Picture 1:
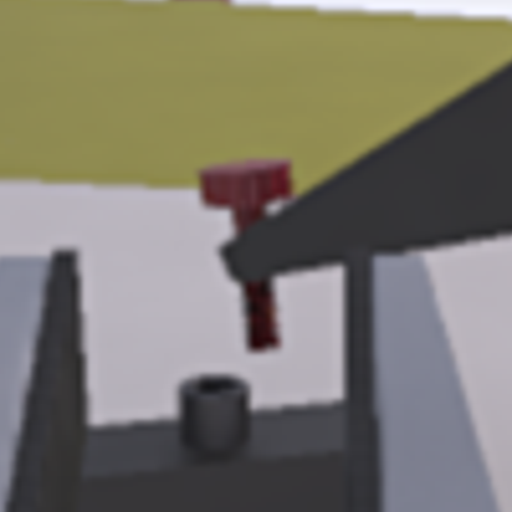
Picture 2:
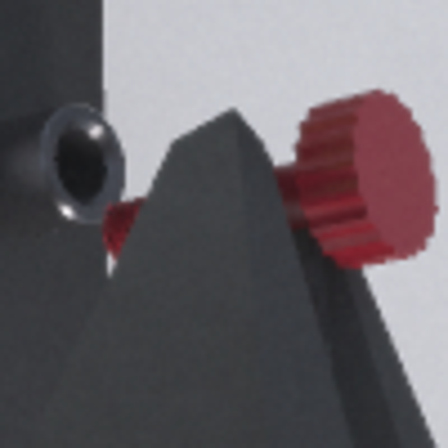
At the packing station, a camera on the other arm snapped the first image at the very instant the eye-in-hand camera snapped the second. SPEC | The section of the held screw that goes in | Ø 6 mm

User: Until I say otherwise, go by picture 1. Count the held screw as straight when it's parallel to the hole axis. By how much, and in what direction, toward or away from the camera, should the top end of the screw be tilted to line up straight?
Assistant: 7° toward the camera
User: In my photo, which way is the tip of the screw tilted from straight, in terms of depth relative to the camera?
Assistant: Toward the camera
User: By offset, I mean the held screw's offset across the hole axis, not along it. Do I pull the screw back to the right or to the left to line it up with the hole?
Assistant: left
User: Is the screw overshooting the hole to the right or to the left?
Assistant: right
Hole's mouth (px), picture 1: [213, 384]
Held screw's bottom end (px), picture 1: [263, 348]
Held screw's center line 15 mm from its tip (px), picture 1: [253, 253]
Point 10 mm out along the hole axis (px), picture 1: [211, 323]
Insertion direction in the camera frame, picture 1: [0.02, 0.96, 0.27]
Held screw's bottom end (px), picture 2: [119, 234]
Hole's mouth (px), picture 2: [86, 163]
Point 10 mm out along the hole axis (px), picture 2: [165, 144]
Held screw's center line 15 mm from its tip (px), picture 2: [258, 203]
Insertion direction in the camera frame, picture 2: [-0.75, 0.15, 0.64]
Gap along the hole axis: 6 mm
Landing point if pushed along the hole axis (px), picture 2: [76, 243]
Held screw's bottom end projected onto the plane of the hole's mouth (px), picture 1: [264, 383]
